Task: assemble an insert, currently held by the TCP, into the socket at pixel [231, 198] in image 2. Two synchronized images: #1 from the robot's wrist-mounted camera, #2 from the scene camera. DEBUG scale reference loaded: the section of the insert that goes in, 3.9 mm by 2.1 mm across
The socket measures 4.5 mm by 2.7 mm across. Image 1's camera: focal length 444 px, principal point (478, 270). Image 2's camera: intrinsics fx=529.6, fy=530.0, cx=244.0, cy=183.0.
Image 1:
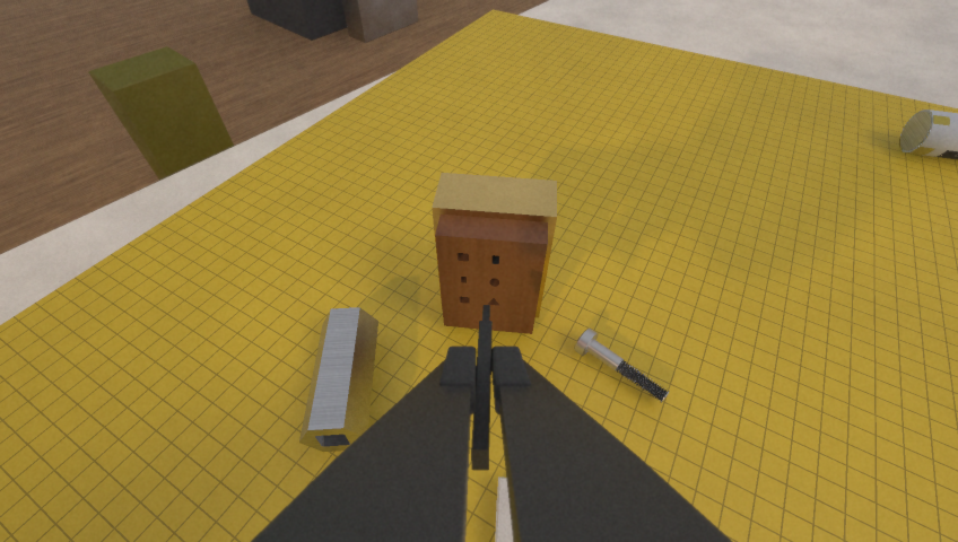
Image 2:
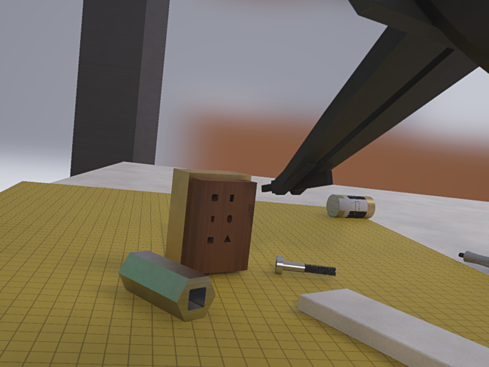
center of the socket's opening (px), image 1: (495, 259)
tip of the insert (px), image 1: (486, 310)
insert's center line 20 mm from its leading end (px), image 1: (484, 359)
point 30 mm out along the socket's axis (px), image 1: (487, 330)
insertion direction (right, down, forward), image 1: [0.11, -0.75, 0.66]
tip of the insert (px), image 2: (262, 188)
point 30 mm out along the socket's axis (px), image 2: (261, 207)
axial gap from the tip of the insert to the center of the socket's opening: 0.0295 m
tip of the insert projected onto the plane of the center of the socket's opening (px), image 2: (233, 180)
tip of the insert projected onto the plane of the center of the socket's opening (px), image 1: (495, 239)
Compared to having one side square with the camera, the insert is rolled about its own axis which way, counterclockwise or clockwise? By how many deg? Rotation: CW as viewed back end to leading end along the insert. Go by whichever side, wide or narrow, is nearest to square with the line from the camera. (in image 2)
Unclear from this view: probably between 24 deg clockwise and 18 deg counterclockwise. A closer look or another angle would help.
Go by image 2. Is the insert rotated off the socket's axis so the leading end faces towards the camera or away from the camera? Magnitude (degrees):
0 deg
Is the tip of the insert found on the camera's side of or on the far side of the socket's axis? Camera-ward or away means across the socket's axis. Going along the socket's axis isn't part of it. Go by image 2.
camera's side
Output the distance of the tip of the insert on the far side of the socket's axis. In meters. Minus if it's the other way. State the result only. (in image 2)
-0.0026
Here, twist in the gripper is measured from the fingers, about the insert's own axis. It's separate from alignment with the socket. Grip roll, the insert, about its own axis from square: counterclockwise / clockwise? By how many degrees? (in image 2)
Hard to tell from this view: probably between 10 deg clockwise and 24 deg counterclockwise. I'd look again from closer, or from another side.
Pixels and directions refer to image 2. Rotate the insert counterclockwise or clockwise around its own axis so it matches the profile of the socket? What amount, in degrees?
Can't tell exactly from this view: somewhere between 30 deg clockwise and 5 deg counterclockwise. I'd look again from closer, or from another side.
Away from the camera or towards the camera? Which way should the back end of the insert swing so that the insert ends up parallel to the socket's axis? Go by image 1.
away
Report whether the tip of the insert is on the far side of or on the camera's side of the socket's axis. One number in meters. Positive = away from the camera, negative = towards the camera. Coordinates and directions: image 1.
-0.0102
